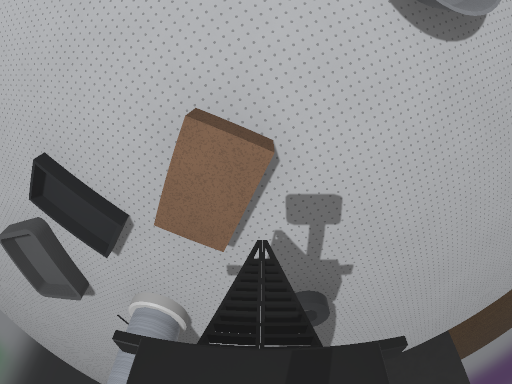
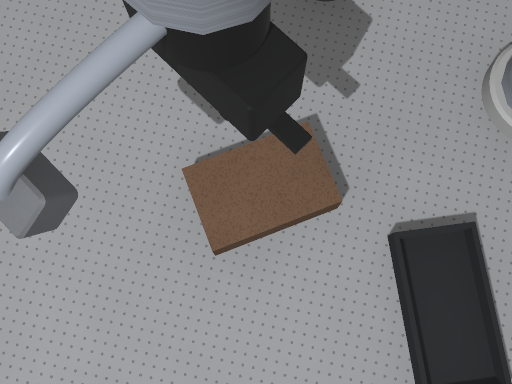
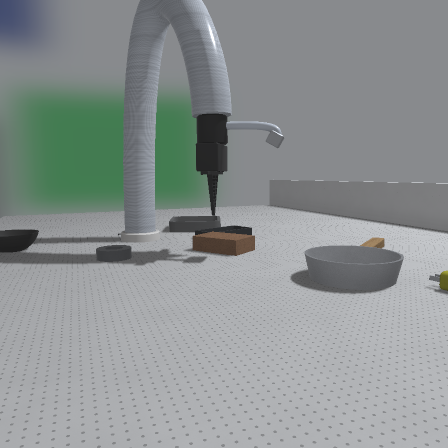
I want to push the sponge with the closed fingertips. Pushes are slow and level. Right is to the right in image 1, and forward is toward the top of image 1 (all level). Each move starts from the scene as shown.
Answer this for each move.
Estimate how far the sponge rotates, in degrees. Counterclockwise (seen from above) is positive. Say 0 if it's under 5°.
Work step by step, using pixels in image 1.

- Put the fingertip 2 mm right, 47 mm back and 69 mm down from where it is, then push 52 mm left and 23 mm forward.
Center of mass: (209, 184)
Path: (264, 233) to (208, 212)
Looking along the push, its line passes 33 mm left of the center of mass.
Pushing on the left turns it clockwise.
Answer: -25

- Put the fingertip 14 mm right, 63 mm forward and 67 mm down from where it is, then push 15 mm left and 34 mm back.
Center of mass: (209, 184)
Path: (282, 119) to (262, 160)
Looking along the push, its line passes 32 mm left of the center of mass.
Pushing on the left turns it clockwise.
Answer: -9

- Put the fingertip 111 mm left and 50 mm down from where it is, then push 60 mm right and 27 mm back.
Center of mass: (209, 184)
Path: (136, 199) to (204, 226)
Looking along the push, its line passes 36 mm right of the center of mass.
Pushing on the right turns it counterclockwise.
Answer: 33
